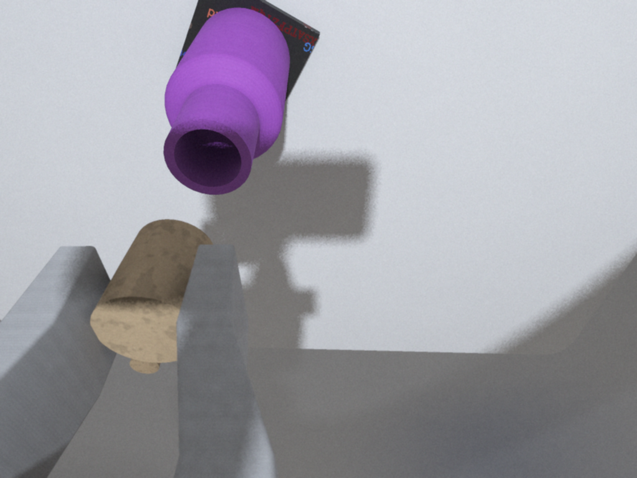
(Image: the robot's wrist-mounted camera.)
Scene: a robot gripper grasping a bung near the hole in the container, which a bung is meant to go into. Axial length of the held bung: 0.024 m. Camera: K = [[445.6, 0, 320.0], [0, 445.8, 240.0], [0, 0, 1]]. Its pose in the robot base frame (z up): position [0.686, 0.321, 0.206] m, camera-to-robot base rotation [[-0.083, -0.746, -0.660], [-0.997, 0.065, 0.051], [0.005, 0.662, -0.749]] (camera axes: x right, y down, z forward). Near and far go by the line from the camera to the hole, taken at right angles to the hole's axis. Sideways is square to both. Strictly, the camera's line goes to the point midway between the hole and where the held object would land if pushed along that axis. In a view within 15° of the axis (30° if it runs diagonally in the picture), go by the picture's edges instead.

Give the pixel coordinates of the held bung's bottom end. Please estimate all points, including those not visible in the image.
(176, 249)
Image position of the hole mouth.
(208, 159)
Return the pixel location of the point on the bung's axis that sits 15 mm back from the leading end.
(158, 298)
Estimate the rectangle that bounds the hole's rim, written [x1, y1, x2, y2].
[174, 129, 241, 186]
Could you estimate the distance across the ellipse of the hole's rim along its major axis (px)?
69
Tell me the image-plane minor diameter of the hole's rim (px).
55
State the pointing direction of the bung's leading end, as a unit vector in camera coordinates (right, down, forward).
[0.00, -0.66, 0.75]
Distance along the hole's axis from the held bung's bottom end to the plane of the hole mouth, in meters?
0.0399 m
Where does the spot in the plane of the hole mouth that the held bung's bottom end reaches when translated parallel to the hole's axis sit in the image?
(207, 159)
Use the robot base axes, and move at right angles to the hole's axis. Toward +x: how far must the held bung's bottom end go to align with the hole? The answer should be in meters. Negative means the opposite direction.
0.0000
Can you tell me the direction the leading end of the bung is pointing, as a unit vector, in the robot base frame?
[0.00, 0.00, -1.00]
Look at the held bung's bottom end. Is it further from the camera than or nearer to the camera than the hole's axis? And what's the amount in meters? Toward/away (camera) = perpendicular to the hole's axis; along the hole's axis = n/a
0.0000 m
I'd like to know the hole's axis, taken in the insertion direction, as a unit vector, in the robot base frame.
[0.00, 0.00, -1.00]
